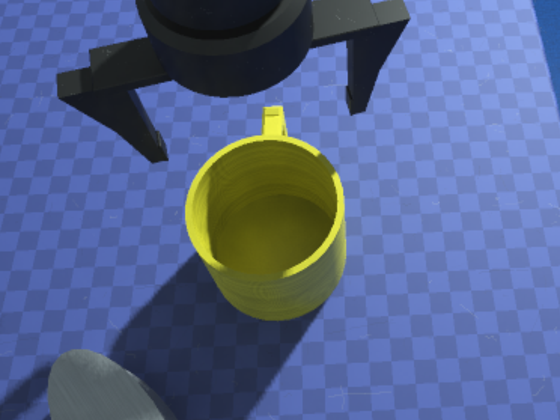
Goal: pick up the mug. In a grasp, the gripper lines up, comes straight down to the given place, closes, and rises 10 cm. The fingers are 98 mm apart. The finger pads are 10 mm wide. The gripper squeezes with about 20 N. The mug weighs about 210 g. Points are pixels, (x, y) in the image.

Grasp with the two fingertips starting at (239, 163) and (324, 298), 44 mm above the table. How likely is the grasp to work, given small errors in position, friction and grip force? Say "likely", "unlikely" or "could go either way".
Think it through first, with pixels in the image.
Way in: clear.
The fingers overlap it by 33 mm from their tips.
Width at the pads: 82 mm
Once gripped, the pads press on it head-on.
Weight: about 210 g
Center of mass: (274, 225), 4 mm horizontally from the middle of where it's gripped
The pads can hold that.
Answer: likely
